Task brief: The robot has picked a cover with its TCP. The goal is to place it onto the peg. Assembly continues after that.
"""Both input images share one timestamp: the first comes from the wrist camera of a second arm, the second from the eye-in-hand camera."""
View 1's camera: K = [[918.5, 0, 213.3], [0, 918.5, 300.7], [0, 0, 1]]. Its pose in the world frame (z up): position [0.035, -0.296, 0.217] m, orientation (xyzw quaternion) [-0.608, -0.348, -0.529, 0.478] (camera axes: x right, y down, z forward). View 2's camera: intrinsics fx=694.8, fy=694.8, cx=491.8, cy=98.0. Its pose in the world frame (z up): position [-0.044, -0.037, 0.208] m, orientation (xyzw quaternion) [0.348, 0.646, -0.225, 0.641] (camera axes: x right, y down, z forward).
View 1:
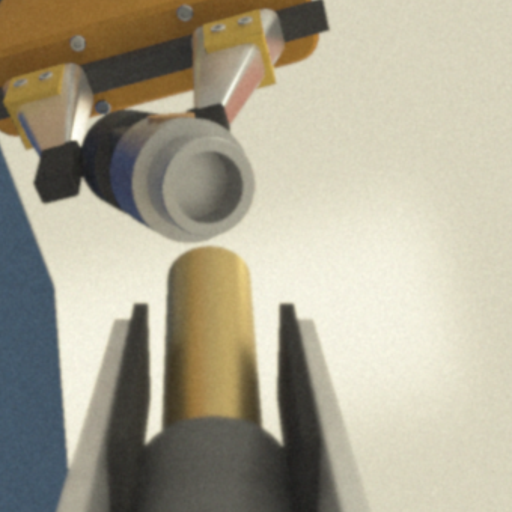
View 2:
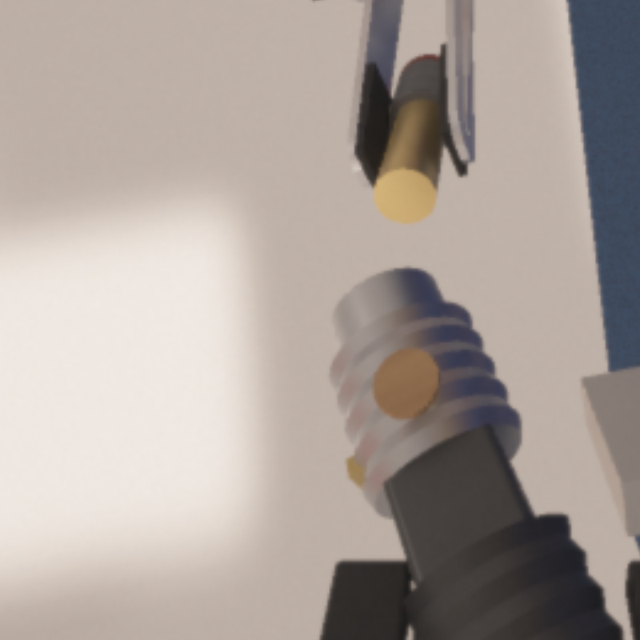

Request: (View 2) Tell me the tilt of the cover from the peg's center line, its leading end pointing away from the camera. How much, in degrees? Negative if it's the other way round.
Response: -11.9

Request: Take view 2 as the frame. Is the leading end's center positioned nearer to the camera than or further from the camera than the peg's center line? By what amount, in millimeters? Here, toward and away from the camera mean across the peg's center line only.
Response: Further, 2.6 mm

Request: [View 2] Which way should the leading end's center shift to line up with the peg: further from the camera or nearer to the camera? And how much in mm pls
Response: Nearer, 2.6 mm

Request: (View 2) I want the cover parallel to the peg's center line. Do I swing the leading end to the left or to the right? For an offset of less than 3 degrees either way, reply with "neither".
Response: Right

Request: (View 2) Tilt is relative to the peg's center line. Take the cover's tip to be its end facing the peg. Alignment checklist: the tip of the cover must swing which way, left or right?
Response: right

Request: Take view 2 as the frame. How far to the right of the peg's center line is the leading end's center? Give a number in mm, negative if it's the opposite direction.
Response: 0.8

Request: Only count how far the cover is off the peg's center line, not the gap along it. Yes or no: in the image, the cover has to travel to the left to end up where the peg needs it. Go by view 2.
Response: Yes
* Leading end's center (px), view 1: (209, 187)
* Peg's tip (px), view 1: (208, 280)
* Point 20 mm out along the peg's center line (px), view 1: (207, 216)
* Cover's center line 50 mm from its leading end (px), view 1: (143, 164)
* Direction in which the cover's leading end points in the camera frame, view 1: [0.34, 0.23, -0.91]
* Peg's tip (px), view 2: (404, 196)
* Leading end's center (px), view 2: (385, 304)
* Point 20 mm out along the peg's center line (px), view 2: (393, 246)
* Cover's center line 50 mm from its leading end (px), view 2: (497, 591)
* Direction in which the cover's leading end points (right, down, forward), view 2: [-0.42, -0.59, 0.69]
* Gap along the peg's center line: 34.7 mm
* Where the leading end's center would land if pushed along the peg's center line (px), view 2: (406, 207)
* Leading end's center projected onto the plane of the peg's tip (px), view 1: (212, 292)

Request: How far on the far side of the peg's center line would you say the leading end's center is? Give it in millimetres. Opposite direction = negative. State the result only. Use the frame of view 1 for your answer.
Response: 2.7

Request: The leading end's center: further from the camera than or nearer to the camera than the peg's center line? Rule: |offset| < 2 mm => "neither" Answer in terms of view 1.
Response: Further

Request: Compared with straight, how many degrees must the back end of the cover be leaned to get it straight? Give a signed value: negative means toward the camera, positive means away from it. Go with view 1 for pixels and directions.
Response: -24.0°

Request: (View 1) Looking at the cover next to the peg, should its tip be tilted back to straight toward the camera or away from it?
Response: Its tip should be tilted back away from the camera.
